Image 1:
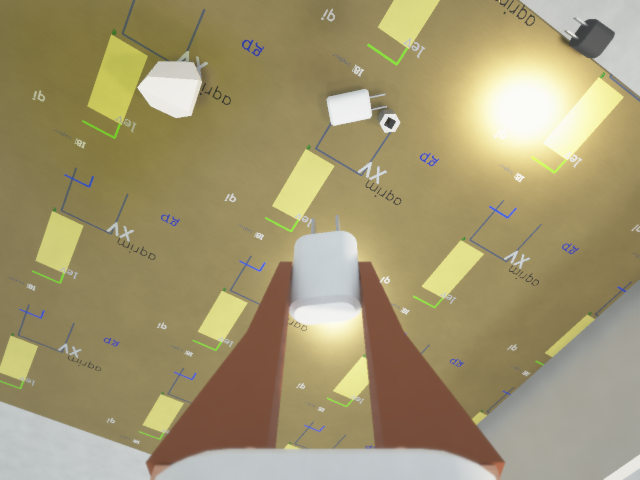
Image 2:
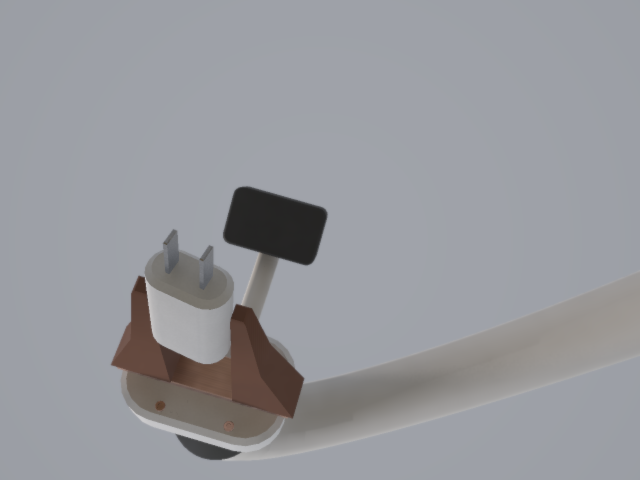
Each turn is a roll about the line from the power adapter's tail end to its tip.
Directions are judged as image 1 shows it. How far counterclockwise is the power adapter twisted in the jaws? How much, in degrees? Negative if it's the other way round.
10
